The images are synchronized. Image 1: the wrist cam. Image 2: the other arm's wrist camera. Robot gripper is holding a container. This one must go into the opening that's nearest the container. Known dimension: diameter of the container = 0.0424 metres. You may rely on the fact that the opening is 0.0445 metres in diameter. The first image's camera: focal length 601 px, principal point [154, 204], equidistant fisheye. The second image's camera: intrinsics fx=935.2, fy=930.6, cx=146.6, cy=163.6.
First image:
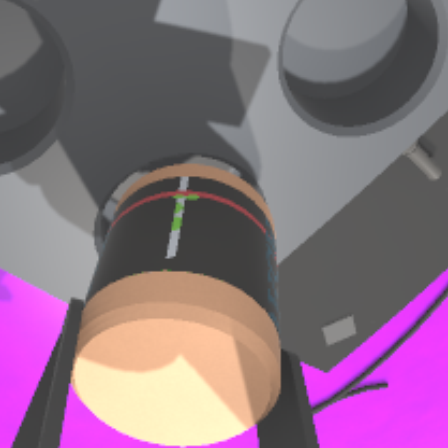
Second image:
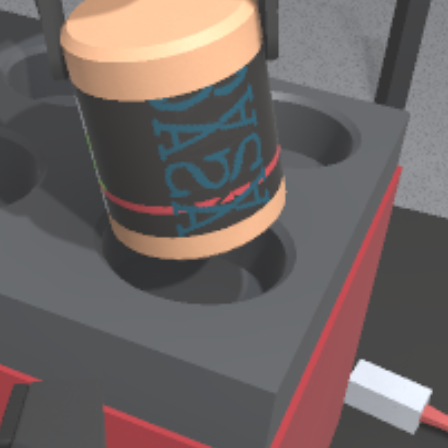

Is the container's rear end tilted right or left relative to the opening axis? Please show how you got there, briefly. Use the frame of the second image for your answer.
Leading end at [198, 209]
50 mm back along its center line: [158, 20]
If it were straight, that would be at [223, 13]
The difference has a component of 63.3 px left
At about 4.71 px/mm, that's 63.3 / 4.71 = 13.4 mm
Its rear end leans asin(13.4 / 50) = 16° that way, so its leading end points right
Final answer: left
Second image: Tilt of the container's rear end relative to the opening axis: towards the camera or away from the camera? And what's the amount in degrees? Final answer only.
4° towards
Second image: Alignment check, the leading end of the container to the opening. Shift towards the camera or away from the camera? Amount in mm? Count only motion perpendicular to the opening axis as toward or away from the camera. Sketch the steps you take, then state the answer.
The second image: leading end at [198, 209], opening at [194, 240]
The first image: leading end at [193, 231], opening at [182, 230]
Let g be the gap along the axis, d the offset away from the second image's camera, and s the offset to the right in the second image
s ≈ -0.1 mm
In the second image it looks 7.5 mm out along the axis: 0.82 g + 0.57 d = 7.5
In the first image it looks 1.2 mm out along the axis: 0.64 g - 0.6 d + 0.48 s = 1.2
Solving: g = 6.1 mm, d = 4.4 mm
Final answer: 4.4 mm towards
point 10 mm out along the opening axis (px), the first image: [189, 253]
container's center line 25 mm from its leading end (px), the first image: [184, 294]
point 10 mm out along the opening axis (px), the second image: [199, 205]
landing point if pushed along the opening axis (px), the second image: [195, 230]
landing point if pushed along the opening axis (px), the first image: [189, 217]
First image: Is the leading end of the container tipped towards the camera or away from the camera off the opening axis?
away
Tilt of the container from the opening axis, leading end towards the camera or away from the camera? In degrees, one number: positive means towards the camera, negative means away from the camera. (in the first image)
-7
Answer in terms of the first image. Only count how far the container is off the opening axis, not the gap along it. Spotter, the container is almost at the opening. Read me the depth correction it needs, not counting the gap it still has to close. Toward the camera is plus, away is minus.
-3.5 mm
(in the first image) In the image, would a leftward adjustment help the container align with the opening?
Yes
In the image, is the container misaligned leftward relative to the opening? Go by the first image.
No
